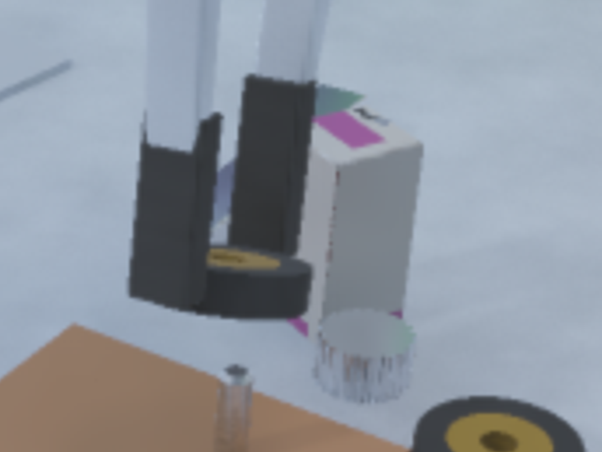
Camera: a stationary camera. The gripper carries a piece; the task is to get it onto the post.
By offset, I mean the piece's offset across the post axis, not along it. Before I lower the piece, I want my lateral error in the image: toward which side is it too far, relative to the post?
The left.
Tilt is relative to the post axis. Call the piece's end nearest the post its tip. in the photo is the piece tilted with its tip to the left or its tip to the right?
left
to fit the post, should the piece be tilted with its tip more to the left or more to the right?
right
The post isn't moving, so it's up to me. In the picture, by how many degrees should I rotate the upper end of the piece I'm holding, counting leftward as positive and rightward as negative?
3°
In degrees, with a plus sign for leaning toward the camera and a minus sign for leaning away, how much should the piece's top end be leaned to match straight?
+21°
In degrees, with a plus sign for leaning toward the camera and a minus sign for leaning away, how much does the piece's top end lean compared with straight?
-21°
